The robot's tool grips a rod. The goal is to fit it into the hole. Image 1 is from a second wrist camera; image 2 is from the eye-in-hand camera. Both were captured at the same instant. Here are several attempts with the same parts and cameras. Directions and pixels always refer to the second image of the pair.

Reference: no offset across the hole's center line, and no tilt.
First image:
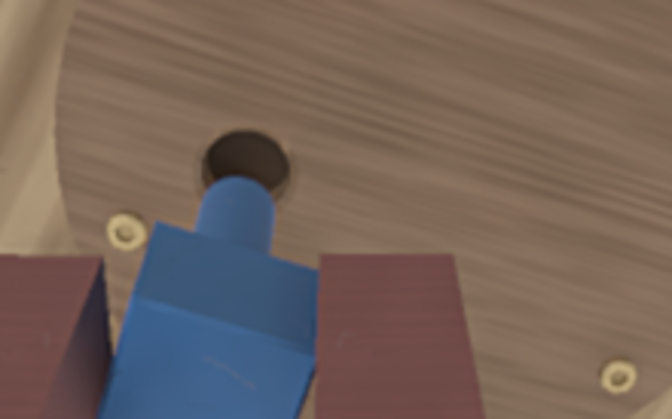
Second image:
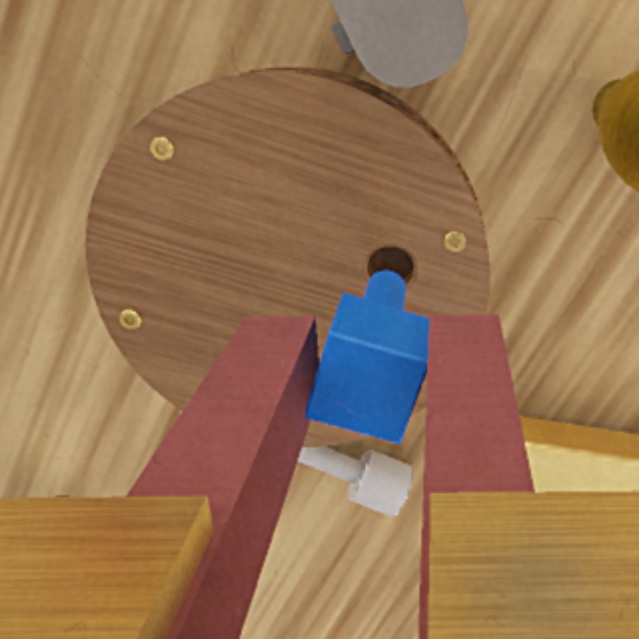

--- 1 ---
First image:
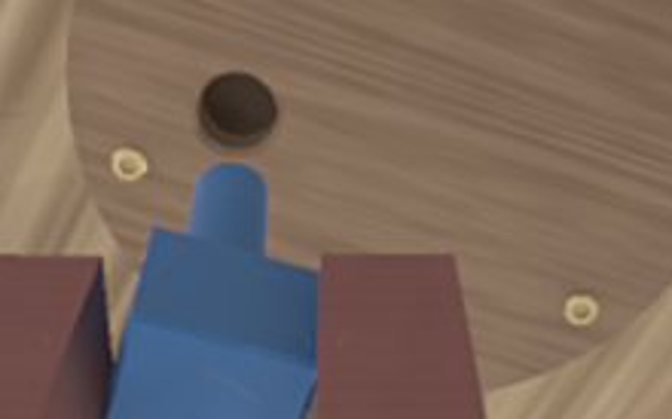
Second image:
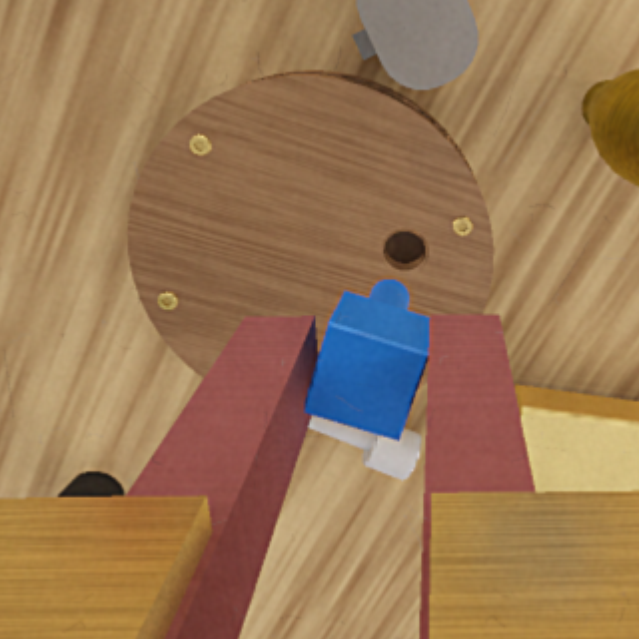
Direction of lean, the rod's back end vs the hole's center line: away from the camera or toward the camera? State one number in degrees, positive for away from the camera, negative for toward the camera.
-5
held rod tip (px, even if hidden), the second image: x=390, y=296
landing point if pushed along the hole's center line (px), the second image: x=393, y=252
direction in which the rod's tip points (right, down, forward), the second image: [0.01, -0.27, 0.96]

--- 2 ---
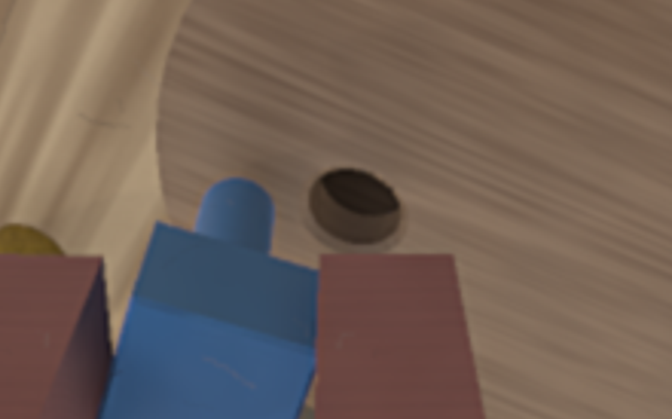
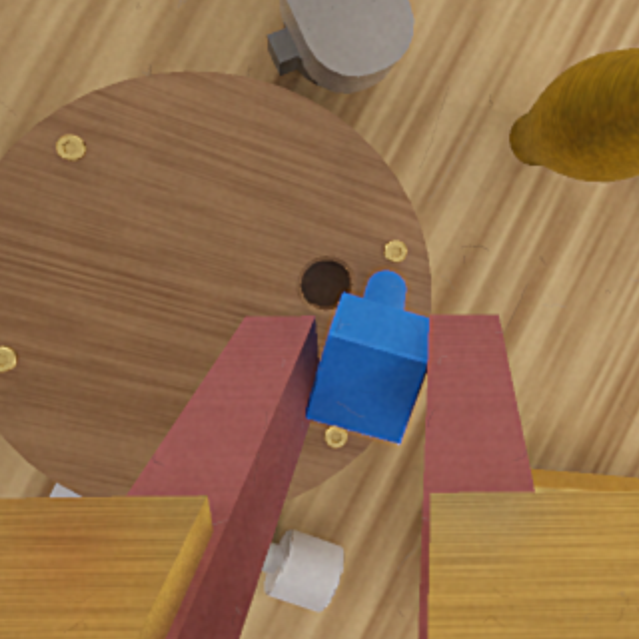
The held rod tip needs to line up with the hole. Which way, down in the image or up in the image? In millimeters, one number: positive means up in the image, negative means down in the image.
+0.4
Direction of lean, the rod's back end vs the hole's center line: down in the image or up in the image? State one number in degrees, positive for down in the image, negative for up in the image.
+16
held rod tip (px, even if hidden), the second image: x=386, y=287
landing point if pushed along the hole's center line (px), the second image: x=384, y=285
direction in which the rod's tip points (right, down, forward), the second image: [-0.01, -0.35, 0.94]
